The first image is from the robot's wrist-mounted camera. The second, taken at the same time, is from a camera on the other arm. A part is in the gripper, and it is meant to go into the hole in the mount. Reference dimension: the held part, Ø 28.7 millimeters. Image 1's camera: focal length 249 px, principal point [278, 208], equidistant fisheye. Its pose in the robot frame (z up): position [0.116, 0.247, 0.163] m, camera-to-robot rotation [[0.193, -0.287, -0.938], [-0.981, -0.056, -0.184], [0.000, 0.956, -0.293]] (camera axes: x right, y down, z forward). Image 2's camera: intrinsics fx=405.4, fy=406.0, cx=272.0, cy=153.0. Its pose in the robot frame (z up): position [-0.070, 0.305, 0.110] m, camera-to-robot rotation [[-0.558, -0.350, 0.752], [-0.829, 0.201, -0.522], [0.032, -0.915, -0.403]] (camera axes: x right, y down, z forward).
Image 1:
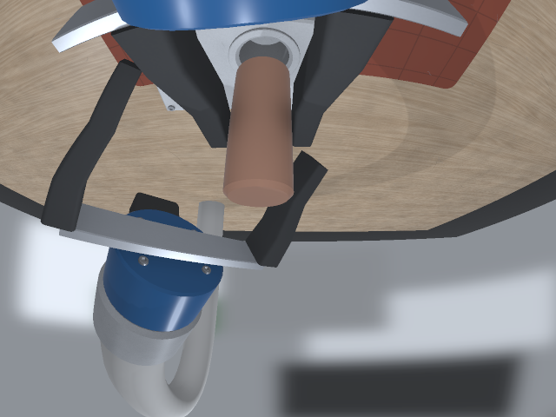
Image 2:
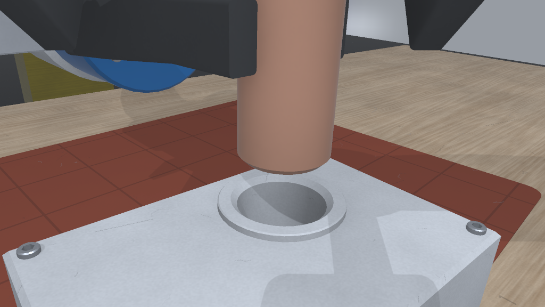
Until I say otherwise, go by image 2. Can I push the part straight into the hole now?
Yes. It's lined up and straight, so guide it straight in.
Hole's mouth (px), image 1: [263, 58]
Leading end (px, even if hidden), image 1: [263, 74]
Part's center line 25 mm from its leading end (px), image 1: [261, 108]
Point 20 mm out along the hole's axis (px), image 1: [262, 81]
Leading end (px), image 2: [283, 156]
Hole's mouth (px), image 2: [282, 197]
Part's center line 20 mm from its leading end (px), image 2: [286, 93]
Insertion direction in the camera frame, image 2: [-0.03, 0.91, 0.40]
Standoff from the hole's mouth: 14 mm
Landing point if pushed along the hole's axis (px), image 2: [281, 197]
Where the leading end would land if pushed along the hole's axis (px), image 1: [263, 58]
